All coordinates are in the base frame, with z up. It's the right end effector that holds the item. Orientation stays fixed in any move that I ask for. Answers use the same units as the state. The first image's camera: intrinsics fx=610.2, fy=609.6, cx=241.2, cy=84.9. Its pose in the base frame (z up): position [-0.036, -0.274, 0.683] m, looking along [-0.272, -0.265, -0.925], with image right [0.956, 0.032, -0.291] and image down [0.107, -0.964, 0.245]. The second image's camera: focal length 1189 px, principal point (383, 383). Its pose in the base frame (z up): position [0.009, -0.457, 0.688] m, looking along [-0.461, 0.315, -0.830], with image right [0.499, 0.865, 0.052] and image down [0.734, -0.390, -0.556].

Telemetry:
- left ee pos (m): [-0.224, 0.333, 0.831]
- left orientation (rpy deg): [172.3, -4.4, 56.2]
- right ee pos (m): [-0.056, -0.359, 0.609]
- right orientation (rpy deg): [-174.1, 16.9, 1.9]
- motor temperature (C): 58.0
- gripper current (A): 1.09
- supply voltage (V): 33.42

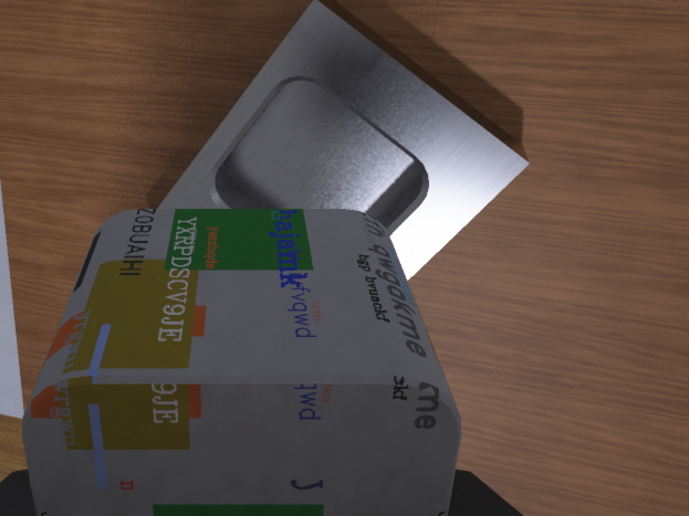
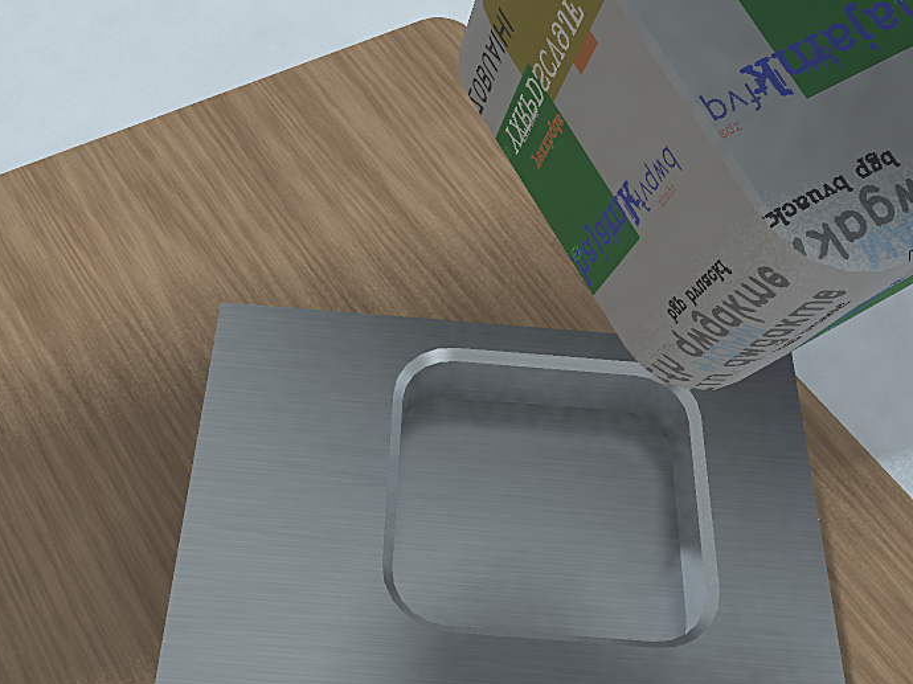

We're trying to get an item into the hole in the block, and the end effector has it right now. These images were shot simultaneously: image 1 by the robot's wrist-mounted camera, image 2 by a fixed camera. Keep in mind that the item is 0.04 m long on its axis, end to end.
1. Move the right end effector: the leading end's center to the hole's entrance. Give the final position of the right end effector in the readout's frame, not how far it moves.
[-0.058, -0.367, 0.516]

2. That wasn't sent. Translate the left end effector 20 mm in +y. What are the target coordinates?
[-0.224, 0.353, 0.831]
